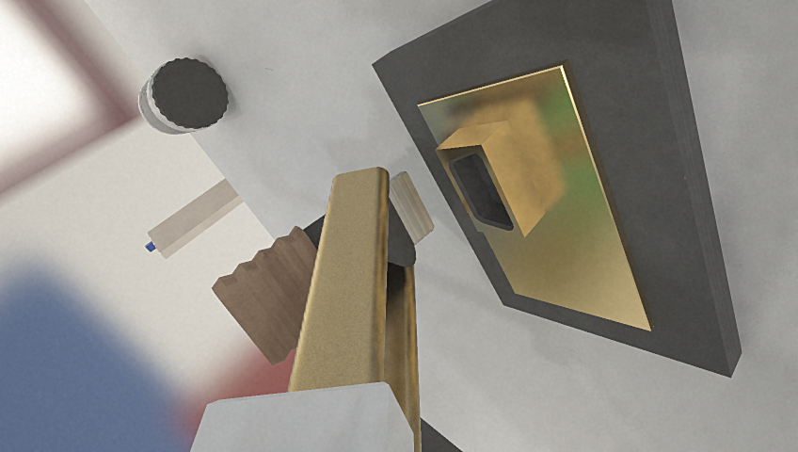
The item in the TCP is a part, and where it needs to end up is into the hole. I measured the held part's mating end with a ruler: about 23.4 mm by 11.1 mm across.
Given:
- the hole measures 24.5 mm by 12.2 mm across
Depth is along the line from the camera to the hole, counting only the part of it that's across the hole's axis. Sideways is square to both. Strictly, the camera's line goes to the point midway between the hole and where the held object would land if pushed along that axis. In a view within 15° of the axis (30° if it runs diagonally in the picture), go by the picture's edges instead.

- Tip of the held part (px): (412, 199)
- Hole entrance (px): (479, 193)
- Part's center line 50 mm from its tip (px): (291, 291)
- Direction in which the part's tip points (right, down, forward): [0.73, -0.56, 0.38]
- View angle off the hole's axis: 55°
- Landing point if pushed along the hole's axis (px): (417, 195)
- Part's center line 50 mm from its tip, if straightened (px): (301, 303)

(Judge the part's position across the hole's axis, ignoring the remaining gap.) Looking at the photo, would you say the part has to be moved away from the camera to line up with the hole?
No

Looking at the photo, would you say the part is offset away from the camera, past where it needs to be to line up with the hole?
Yes

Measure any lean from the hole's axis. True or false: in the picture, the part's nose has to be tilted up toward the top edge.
True

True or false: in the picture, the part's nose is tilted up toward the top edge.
False

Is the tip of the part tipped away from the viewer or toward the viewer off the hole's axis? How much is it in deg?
0°
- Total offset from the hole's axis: 30.1 mm
